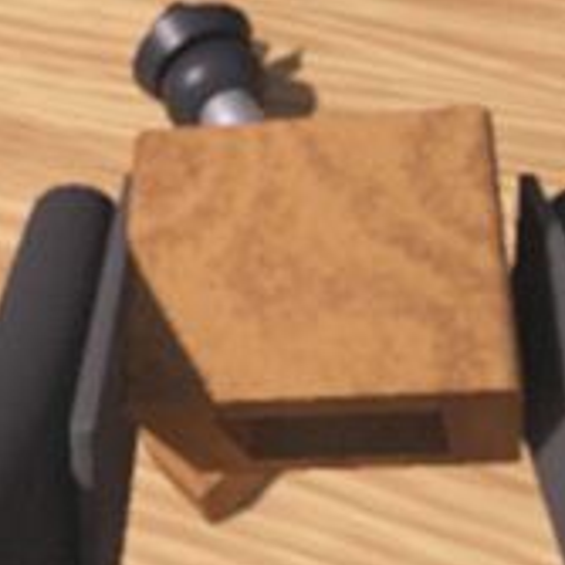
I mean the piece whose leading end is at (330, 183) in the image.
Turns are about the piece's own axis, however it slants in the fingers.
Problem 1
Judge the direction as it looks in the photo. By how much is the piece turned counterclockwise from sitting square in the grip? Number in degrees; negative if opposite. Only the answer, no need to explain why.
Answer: 11
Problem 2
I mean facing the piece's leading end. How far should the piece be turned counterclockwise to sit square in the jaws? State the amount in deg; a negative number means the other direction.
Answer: 11
